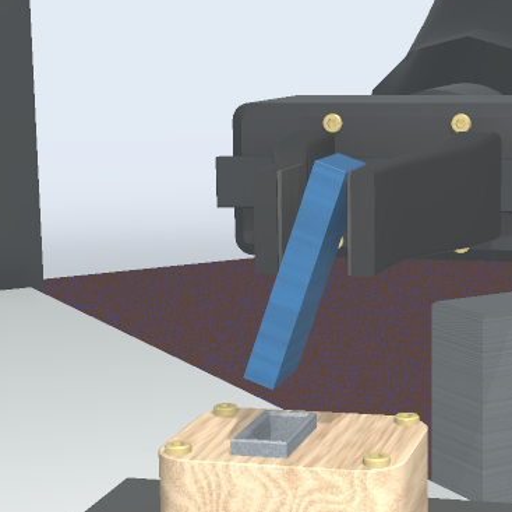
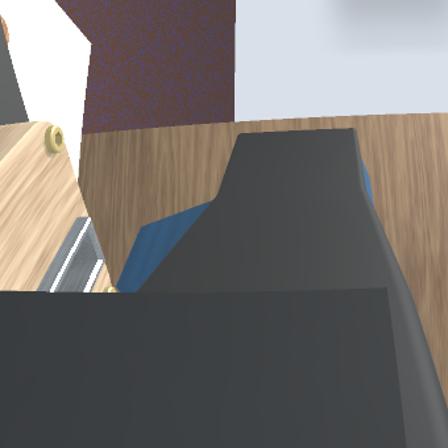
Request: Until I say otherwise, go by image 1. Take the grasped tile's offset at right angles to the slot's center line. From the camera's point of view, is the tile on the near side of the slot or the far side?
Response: The near side.

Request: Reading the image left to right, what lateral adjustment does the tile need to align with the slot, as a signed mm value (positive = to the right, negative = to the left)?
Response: +0.7 mm

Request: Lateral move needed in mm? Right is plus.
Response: 0.7 mm

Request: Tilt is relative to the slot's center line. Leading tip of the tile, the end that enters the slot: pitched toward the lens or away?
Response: Away

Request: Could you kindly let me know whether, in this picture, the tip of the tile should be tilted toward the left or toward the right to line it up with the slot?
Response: The tip should be tilted toward the right.

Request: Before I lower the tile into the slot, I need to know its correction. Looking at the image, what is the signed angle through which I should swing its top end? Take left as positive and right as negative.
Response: 19°
